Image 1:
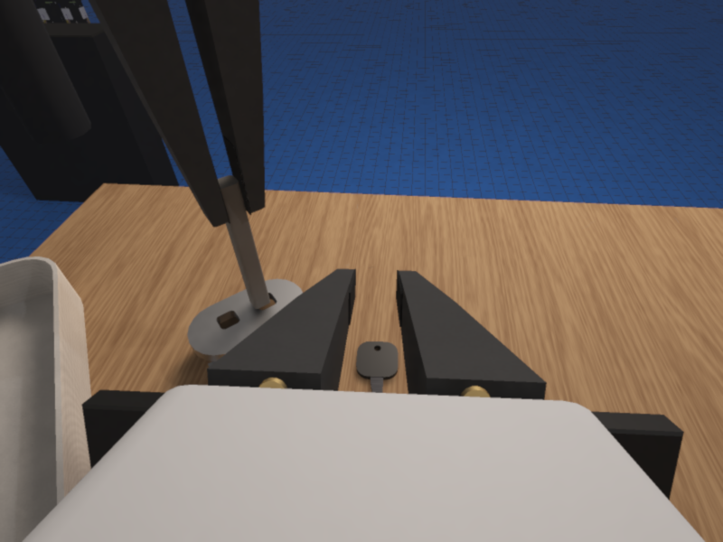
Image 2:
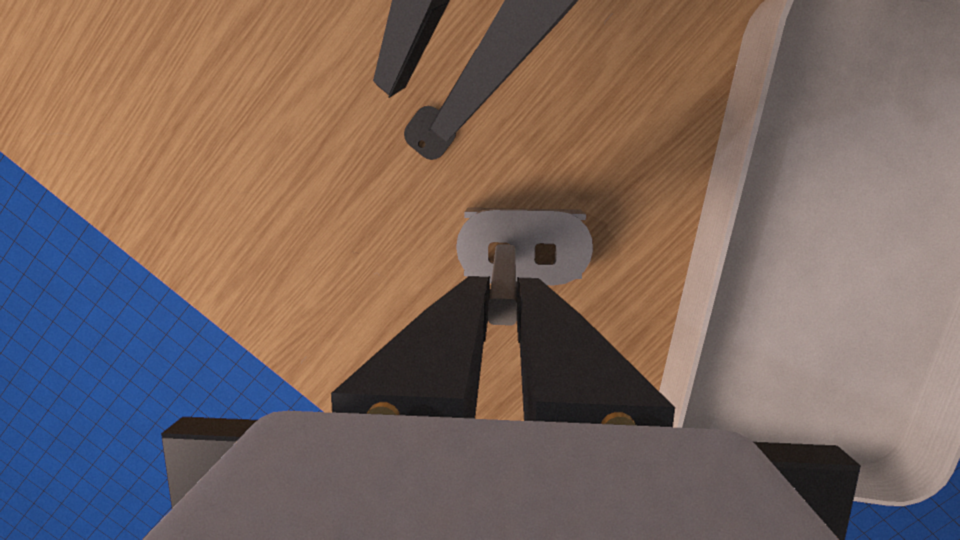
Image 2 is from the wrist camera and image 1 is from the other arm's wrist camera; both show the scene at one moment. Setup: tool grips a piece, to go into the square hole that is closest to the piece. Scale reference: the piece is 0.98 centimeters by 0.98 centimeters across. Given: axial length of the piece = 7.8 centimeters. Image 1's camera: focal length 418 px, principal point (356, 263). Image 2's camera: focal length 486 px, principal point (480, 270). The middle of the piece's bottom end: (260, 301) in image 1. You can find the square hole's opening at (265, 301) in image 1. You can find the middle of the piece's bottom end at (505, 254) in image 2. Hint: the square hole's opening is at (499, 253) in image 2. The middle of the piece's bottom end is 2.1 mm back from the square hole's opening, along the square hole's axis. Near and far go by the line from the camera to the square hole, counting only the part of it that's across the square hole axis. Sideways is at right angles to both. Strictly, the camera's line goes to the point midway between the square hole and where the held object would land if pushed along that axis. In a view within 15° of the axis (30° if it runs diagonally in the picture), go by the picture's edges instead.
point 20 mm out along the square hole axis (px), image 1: (259, 277)
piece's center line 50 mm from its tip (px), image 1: (239, 231)
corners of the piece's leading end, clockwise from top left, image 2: (495, 244), (515, 244), (514, 263), (495, 263)
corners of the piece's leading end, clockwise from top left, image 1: (248, 300), (264, 292), (271, 302), (255, 310)
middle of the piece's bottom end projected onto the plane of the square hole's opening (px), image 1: (260, 303)
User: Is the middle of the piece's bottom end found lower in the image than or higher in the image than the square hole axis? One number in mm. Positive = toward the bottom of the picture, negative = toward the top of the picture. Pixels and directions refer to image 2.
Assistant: 0
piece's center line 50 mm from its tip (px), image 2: (503, 285)
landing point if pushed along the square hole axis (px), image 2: (505, 253)
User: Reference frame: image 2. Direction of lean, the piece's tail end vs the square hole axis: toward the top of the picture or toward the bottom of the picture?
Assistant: down
